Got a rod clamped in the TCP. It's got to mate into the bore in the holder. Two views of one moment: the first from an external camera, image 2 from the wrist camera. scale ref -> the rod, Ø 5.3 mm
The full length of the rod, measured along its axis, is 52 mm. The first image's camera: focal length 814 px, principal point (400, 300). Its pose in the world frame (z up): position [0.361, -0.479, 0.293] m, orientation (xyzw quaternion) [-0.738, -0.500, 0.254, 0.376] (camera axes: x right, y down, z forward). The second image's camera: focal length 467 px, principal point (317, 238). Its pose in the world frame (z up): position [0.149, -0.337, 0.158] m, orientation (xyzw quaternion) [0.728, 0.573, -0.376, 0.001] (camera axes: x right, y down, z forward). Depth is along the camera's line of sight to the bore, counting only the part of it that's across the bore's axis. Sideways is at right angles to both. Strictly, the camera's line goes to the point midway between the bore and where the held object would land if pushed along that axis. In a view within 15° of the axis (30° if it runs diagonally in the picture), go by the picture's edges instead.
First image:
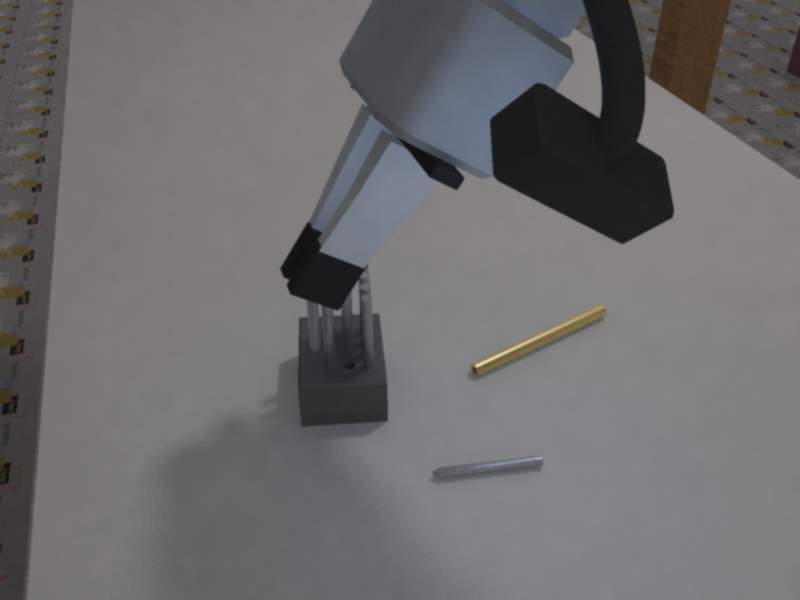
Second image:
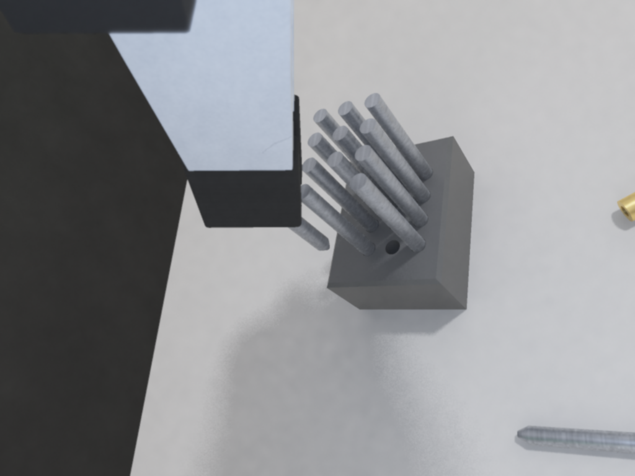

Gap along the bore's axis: 15.9 mm
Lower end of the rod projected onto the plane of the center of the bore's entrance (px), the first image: (318, 375)
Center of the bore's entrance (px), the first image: (349, 366)
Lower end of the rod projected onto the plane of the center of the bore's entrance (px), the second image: (351, 265)
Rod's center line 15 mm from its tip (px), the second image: (301, 227)
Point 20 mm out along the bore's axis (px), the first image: (348, 334)
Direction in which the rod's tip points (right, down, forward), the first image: [0.00, 0.81, 0.59]
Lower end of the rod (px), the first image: (316, 350)

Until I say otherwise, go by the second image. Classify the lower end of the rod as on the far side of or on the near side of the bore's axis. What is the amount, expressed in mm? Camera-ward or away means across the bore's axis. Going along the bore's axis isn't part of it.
Far side, 8.5 mm
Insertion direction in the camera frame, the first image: [0.00, 0.81, 0.59]
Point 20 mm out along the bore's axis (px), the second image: (365, 220)
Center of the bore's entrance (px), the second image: (392, 247)
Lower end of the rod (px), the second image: (327, 247)
